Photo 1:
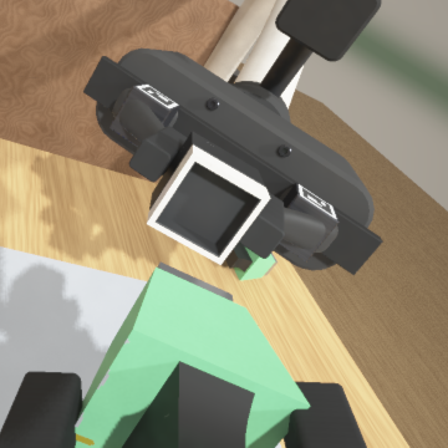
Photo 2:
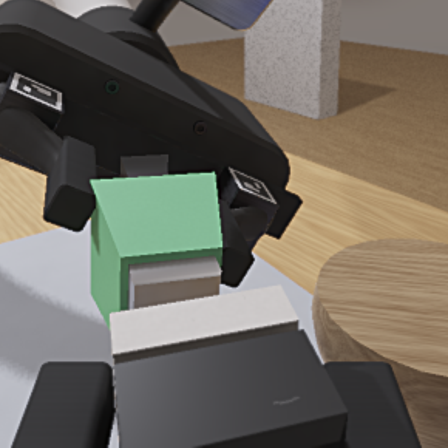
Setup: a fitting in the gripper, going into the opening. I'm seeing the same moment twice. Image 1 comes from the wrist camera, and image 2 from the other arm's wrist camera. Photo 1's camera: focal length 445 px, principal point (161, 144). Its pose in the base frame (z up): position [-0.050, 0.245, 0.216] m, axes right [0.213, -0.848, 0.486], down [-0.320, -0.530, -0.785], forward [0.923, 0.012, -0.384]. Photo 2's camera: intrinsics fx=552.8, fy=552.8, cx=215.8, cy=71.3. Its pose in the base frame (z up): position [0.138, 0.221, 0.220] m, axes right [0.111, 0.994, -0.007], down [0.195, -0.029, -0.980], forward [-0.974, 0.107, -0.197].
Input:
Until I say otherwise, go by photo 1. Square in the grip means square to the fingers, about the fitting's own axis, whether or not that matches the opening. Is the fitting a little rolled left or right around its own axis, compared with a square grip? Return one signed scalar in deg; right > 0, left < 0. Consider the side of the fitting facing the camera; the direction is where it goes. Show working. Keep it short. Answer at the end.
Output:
Across its leading end, its midline runs from (144, 290) to (210, 320)
Square in the fingers, that would run from (140, 304) to (215, 306)
So it's rolled about 27° right
Final answer: +27

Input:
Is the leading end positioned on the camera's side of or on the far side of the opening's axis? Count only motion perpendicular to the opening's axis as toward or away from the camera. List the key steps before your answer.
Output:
Photo 1: leading end at (177, 305), opening at (207, 211)
Photo 2: leading end at (176, 317), opening at (198, 367)
Let g be the gap along the axis, d the offset away from photo 1's camera, and s the offset to the right in photo 1
s ≈ -8.4 mm
In photo 1 it looks 21.3 mm out along the axis: 0.44 g + 0.9 d + 0.07 s = 21.3
In photo 2 it looks 10.1 mm out along the axis: 0.73 g - 0.49 d + 0.48 s = 10.1
Solving: g = 26.9 mm, d = 11.2 mm
Final answer: Far side

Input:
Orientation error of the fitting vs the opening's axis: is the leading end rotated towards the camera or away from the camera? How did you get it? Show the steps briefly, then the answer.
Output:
If it were straight, the fitting would be seen about 37° from end-on
It's seen about 39° from end-on
Its tail end leans 39 - 37 = 2° away from the camera, so its leading end points towards the camera
Final answer: Towards

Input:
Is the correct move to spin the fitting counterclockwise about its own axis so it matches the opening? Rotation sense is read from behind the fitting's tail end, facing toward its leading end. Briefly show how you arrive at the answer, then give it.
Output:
Across its leading end, its midline runs from (144, 290) to (210, 320)
Matched to the opening, that would run from (145, 288) to (209, 321)
So it's rolled about 4° counterclockwise
Final answer: No
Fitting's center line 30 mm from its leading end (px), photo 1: (176, 421)
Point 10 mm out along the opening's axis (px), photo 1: (209, 228)
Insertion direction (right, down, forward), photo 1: [0.05, -0.30, 0.95]
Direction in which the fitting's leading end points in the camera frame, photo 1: [0.04, -0.33, 0.94]
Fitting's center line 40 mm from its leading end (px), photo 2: (148, 217)
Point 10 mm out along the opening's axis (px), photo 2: (186, 321)
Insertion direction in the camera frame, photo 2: [0.24, 0.29, -0.93]
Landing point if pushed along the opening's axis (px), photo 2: (205, 435)
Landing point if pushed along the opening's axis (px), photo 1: (179, 246)

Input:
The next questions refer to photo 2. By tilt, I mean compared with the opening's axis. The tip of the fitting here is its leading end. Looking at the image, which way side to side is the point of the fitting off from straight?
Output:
Right

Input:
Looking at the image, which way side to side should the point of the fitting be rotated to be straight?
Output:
Left
